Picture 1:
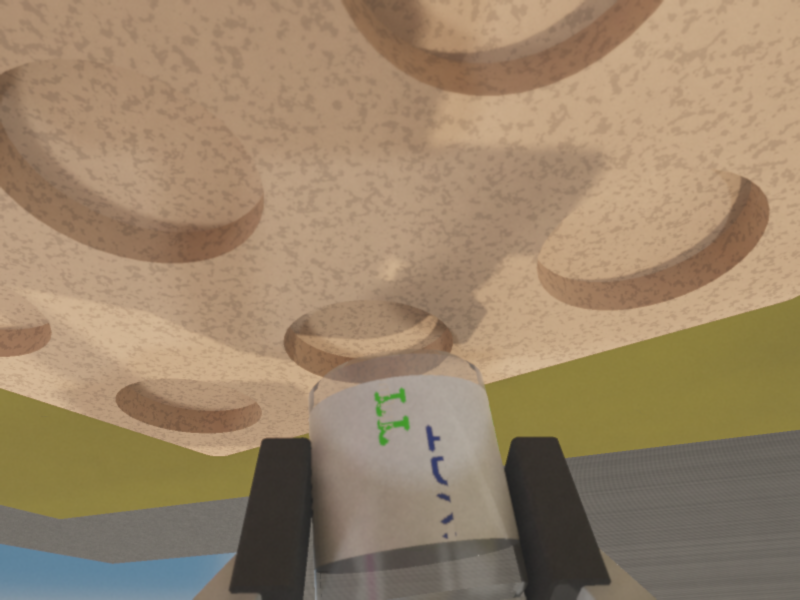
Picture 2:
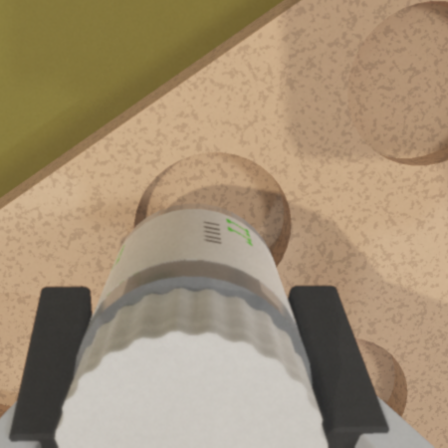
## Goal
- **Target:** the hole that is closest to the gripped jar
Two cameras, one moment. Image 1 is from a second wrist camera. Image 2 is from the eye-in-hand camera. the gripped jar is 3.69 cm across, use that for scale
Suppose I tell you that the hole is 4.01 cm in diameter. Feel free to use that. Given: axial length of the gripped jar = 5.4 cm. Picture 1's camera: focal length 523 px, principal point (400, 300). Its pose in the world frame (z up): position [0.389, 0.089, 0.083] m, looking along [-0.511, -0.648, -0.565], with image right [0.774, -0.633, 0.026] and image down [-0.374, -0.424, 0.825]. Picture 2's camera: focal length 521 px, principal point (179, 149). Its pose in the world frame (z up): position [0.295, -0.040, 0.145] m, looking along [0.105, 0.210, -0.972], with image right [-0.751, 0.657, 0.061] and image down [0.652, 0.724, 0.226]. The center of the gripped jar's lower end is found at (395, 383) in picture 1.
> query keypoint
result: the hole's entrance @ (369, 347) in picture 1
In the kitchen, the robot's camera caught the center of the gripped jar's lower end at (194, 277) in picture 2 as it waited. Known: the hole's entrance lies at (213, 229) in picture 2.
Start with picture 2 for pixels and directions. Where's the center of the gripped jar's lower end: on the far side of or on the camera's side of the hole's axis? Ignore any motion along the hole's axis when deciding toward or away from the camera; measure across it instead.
Far side
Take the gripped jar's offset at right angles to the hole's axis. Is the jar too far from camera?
Yes
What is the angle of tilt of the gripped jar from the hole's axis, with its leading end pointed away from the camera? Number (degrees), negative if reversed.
4
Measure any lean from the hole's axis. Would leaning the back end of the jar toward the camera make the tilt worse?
Yes
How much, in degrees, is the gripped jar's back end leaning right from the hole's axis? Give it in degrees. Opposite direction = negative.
-5
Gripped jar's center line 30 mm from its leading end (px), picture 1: (414, 534)
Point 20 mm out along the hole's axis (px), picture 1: (368, 428)
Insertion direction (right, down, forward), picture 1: [-0.03, -0.82, 0.56]
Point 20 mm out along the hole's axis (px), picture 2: (224, 264)
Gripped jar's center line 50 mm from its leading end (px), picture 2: (190, 432)
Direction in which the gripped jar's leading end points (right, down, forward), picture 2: [0.04, -0.18, 0.98]
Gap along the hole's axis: 12.7 mm
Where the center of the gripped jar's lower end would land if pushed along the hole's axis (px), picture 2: (190, 254)
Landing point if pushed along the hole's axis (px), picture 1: (394, 332)
